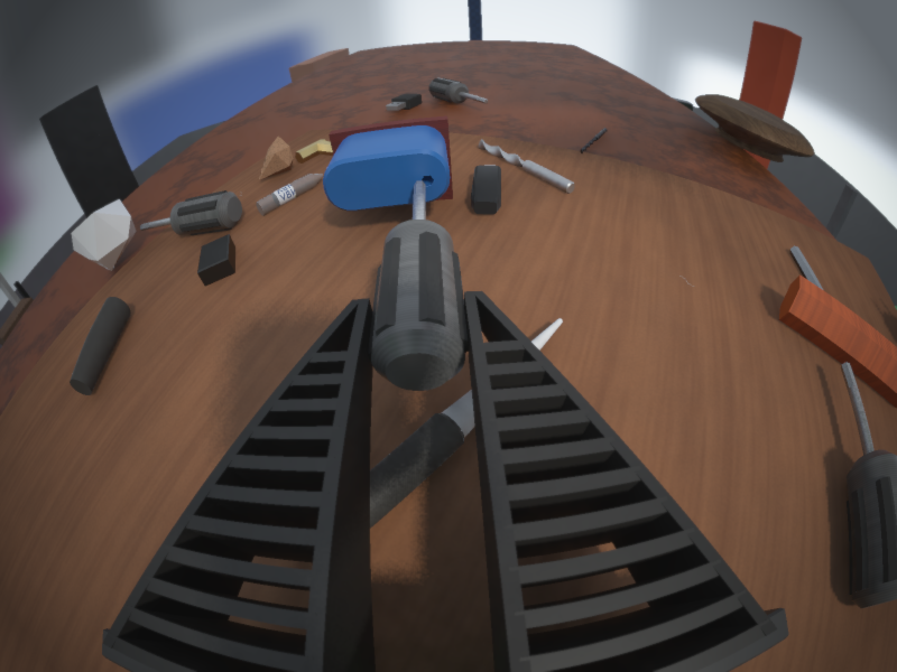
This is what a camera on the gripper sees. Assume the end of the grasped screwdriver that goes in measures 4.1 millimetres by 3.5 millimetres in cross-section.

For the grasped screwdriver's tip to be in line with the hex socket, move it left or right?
right
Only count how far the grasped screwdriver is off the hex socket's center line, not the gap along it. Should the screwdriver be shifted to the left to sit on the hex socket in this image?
No
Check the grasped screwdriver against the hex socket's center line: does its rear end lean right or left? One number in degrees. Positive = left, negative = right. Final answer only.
0.0
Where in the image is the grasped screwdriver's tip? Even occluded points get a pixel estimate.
(419, 184)
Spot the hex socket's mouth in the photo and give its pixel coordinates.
(427, 181)
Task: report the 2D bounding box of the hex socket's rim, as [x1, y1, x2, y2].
[421, 175, 433, 186]
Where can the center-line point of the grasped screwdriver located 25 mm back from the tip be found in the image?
(419, 221)
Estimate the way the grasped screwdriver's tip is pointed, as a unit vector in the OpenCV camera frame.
[-0.05, -0.76, 0.65]
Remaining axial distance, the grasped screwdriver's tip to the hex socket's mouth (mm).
2 mm
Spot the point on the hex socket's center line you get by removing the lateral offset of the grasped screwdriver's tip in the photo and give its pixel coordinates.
(427, 183)
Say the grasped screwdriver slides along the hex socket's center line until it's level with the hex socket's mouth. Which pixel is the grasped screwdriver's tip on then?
(419, 182)
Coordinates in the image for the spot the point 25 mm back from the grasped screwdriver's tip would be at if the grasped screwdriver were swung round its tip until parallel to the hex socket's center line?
(419, 221)
